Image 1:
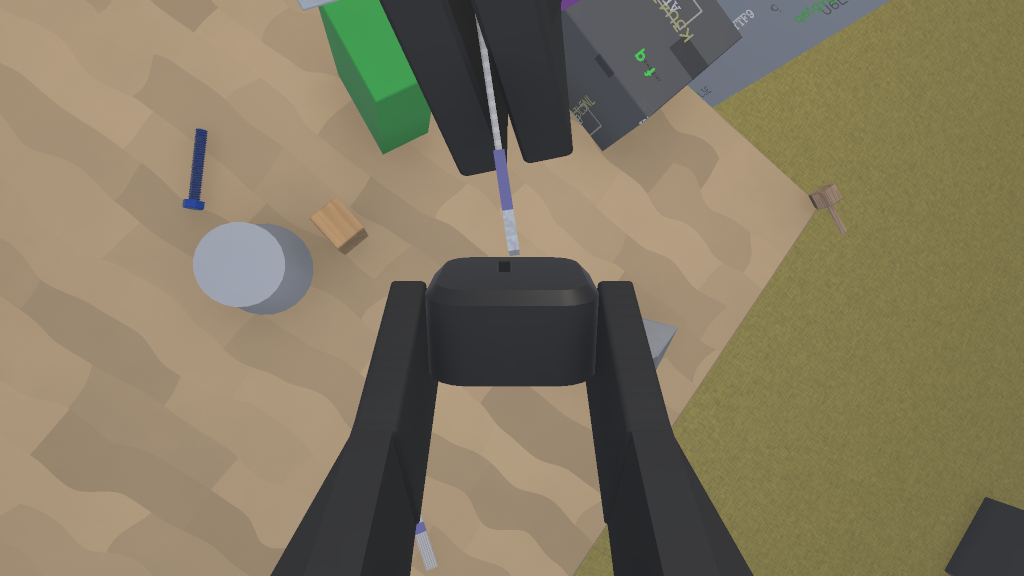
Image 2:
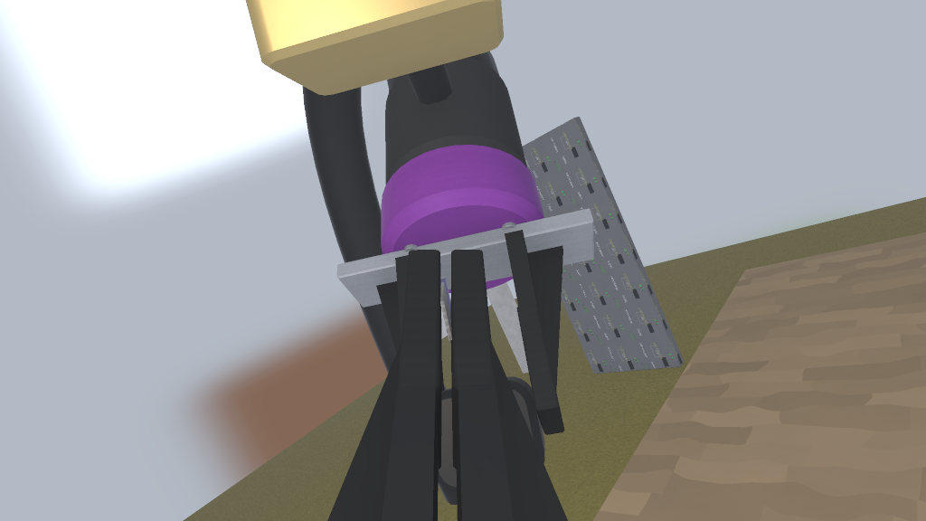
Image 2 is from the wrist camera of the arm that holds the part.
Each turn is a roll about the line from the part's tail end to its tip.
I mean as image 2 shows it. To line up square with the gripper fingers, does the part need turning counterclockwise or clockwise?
clockwise
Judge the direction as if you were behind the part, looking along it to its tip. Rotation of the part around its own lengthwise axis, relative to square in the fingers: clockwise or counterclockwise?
counterclockwise
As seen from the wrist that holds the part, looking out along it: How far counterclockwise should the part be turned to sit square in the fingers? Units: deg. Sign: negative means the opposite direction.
-12
